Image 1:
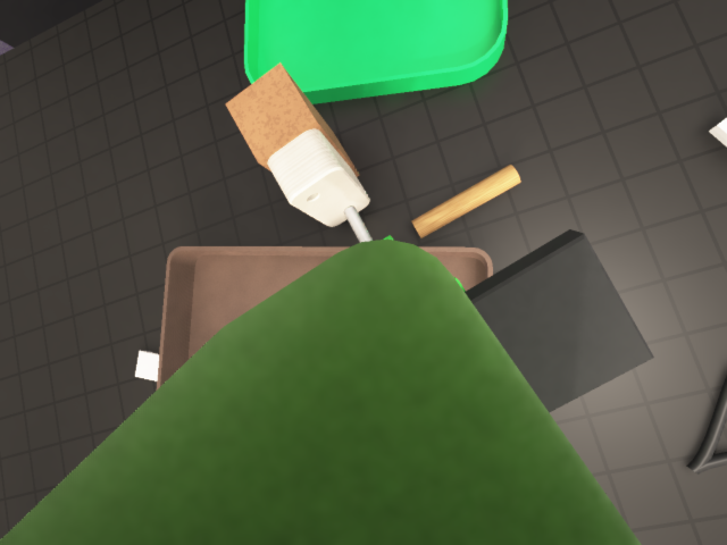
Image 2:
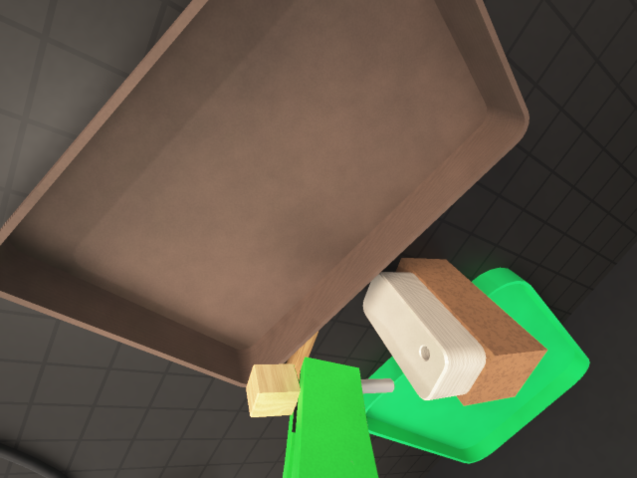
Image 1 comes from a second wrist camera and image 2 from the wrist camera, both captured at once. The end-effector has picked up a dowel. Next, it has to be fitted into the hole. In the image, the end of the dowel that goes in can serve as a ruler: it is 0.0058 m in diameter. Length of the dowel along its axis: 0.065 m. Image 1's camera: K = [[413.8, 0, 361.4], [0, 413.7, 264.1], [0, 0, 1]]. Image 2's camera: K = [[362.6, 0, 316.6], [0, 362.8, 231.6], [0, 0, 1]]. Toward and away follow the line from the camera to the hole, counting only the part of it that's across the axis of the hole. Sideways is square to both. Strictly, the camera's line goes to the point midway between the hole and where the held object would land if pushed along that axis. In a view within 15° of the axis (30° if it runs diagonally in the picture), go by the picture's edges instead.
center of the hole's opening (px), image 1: [313, 197]
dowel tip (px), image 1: [348, 207]
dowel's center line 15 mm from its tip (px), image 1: [363, 235]
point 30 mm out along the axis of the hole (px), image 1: [342, 248]
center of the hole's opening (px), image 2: [424, 353]
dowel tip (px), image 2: [391, 385]
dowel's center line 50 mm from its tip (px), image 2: [287, 389]
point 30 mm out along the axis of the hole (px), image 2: [369, 358]
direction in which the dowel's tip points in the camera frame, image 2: [0.91, 0.13, 0.39]
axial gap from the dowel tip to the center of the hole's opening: 16.3 mm
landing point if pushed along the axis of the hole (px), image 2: [420, 381]
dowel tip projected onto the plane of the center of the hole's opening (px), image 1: [331, 179]

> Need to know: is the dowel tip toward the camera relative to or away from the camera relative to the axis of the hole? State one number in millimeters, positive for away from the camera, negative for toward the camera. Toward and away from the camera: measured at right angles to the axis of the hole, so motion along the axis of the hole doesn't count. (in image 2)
6.9

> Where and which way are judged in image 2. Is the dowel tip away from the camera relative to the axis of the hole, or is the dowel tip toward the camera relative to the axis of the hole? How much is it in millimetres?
away, 6.9 mm

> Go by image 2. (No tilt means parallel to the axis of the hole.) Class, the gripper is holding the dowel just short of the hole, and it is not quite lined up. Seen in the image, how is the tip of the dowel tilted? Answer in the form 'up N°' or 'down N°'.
down 4°

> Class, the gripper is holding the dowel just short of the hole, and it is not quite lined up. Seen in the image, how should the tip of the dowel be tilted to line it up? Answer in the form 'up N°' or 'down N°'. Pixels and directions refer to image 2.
up 4°

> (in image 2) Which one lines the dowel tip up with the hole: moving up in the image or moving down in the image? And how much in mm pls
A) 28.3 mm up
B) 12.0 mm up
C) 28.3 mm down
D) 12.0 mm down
B

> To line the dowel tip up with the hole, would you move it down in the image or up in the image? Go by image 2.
up

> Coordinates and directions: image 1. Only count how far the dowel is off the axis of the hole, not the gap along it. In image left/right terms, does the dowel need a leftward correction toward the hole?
Yes
